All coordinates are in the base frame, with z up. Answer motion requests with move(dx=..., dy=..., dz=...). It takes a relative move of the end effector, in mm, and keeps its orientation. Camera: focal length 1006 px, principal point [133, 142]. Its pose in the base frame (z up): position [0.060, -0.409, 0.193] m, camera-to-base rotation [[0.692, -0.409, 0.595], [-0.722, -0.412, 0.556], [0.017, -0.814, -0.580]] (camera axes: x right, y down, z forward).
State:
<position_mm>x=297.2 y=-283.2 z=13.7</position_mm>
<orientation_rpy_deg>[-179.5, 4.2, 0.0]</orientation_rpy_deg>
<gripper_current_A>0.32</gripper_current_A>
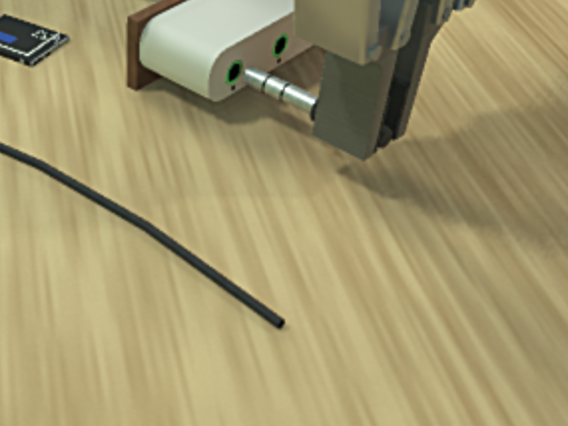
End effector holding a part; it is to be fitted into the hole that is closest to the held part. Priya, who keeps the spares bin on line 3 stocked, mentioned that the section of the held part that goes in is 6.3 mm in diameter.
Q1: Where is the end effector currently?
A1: x=297.2 y=-283.2 z=13.7
